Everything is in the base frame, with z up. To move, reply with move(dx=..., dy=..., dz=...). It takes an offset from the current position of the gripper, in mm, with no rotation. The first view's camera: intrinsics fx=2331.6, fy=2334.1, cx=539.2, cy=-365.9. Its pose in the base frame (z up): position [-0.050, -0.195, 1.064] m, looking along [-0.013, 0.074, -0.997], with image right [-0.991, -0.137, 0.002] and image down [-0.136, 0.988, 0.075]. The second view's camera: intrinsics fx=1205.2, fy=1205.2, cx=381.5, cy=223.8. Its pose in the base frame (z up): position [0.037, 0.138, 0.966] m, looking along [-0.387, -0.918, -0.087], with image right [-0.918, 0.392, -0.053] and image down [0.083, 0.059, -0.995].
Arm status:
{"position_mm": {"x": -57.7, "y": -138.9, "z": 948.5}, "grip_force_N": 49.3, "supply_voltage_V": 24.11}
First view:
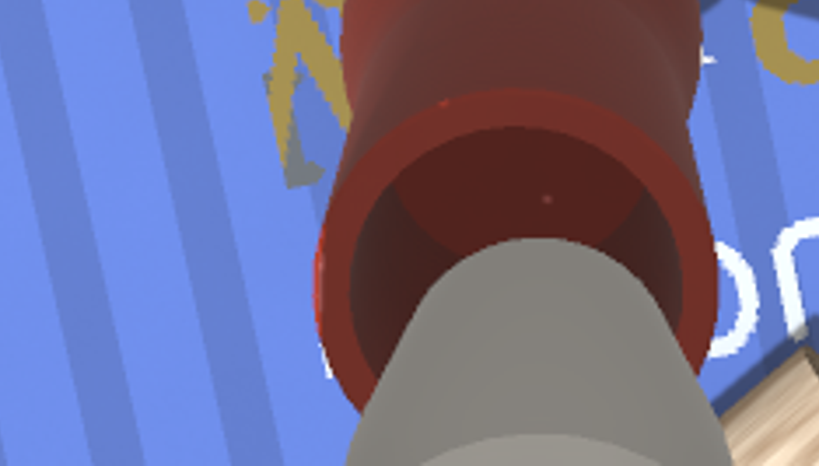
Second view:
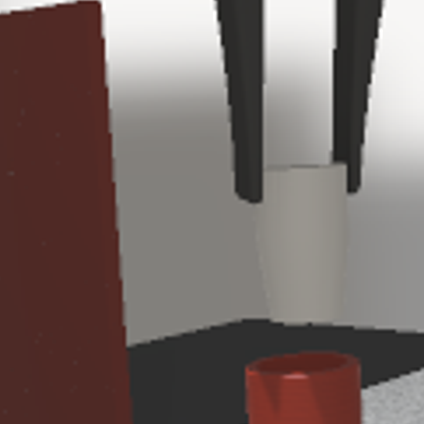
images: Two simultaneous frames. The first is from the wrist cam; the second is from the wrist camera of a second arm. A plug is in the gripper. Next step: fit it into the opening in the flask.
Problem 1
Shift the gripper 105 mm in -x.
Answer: move(dx=-105.0, dy=0.0, dz=0.0)

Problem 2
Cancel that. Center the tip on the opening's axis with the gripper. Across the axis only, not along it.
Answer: move(dx=1.7, dy=-1.0, dz=0.0)

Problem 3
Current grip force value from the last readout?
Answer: 49.3 N
